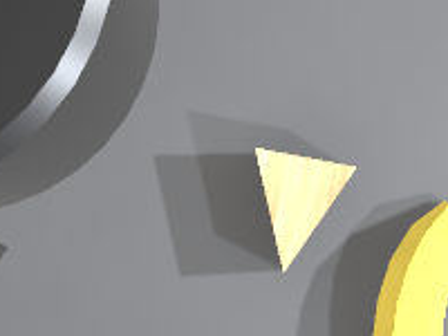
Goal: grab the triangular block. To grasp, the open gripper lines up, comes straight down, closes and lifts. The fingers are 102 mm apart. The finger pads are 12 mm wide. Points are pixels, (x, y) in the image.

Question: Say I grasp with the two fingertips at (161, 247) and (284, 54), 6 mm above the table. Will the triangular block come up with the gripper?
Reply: No.
